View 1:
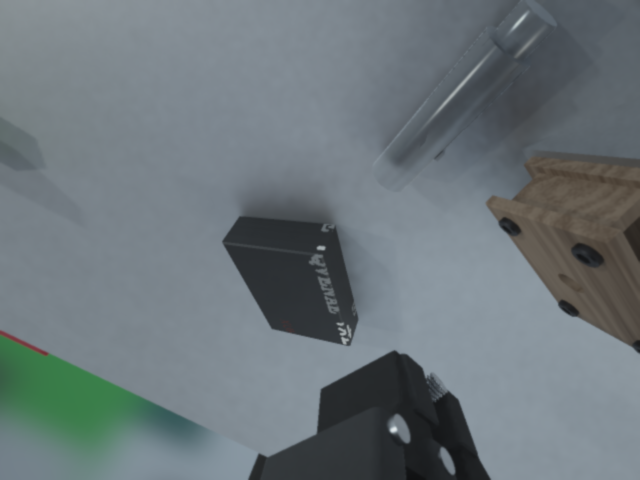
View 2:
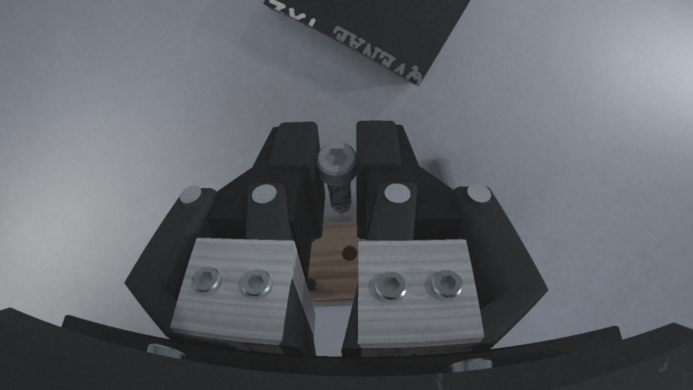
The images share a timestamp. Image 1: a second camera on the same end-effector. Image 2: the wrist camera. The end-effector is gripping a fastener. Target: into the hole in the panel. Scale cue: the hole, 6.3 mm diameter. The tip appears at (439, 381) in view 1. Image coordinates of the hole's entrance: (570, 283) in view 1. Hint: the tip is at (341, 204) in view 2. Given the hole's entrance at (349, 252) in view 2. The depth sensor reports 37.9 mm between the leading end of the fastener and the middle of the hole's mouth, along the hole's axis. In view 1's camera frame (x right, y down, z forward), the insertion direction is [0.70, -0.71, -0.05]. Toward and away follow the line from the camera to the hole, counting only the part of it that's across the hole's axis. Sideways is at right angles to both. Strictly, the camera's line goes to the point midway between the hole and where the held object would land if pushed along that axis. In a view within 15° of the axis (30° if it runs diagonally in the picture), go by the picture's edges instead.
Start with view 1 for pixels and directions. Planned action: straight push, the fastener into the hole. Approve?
No. Swing the fastener's tail end 6° toward the bottom of the picture and 4° to the near side, pivoting on its tip. Move the fastener 4.1 mm toward the bottom of the picture and 4.6 mm to the near side. Then guide it straight in.
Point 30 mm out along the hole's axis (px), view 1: (476, 373)
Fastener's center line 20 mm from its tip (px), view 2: (337, 165)
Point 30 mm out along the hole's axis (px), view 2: (346, 232)
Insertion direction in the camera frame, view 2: [0.05, 0.37, 0.93]
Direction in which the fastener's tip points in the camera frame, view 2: [0.04, 0.48, 0.88]
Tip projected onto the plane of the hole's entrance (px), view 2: (346, 237)
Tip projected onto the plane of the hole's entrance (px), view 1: (550, 275)
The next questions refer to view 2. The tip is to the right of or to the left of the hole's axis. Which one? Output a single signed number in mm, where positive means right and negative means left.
-1.3
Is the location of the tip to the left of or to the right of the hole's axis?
Left
